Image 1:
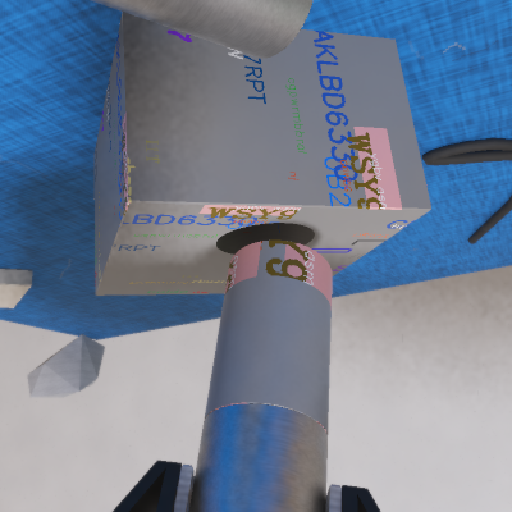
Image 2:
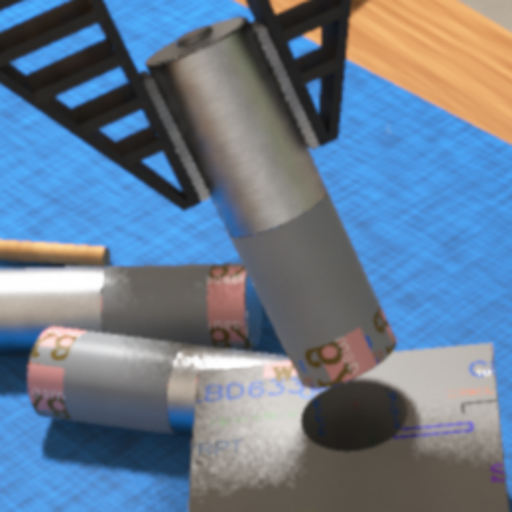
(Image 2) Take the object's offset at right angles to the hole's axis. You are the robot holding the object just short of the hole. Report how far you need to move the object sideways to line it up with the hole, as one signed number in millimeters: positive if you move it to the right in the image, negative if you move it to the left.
-0.7 mm
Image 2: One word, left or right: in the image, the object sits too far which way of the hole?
right
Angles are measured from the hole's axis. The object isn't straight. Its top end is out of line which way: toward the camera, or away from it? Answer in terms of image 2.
away
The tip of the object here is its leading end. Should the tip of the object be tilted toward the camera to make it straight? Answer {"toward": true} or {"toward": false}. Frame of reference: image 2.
{"toward": false}
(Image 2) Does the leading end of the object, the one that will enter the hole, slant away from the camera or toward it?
toward
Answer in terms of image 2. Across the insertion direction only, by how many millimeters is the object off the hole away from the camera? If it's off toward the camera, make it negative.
+5.9 mm
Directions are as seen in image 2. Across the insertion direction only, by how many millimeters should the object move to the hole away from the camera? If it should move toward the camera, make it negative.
-5.9 mm
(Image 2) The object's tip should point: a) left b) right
a
